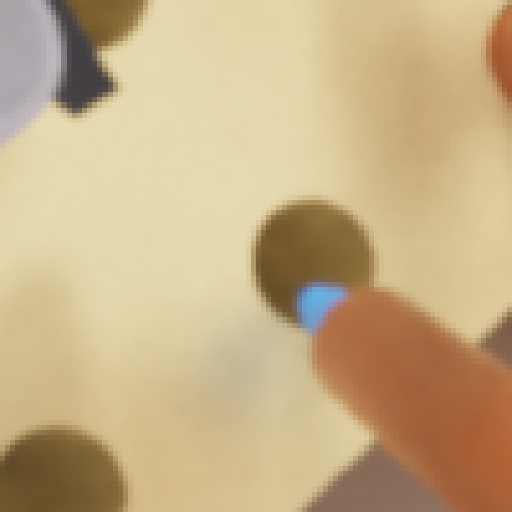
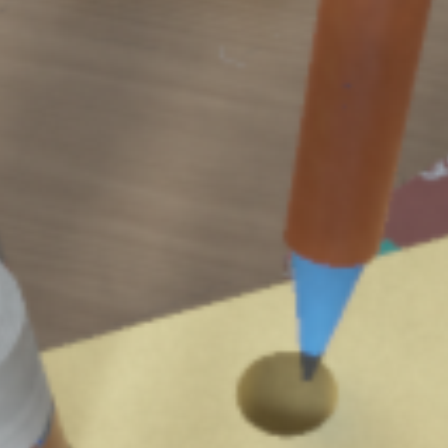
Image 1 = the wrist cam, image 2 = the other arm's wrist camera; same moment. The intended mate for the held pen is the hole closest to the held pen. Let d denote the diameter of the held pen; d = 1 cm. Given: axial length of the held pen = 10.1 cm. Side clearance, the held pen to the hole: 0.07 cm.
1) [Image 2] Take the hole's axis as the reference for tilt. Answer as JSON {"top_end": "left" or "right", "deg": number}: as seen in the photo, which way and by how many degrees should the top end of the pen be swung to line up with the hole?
{"top_end": "left", "deg": 7.7}
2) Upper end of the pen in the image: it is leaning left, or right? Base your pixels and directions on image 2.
right
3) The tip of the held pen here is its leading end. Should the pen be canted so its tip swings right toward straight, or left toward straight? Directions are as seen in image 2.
Right
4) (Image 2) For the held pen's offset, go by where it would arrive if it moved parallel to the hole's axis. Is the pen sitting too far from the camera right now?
Yes
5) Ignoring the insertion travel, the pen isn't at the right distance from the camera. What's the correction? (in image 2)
Bring it closer to the camera.
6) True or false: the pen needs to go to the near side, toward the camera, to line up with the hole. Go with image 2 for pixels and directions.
True
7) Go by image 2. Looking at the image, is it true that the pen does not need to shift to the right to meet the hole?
Yes
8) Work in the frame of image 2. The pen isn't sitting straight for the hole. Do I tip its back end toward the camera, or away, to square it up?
Toward
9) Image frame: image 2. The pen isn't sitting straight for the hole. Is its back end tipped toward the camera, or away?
Away
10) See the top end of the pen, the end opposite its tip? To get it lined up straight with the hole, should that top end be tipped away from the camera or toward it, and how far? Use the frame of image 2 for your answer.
Toward the camera, 18.2 degrees.
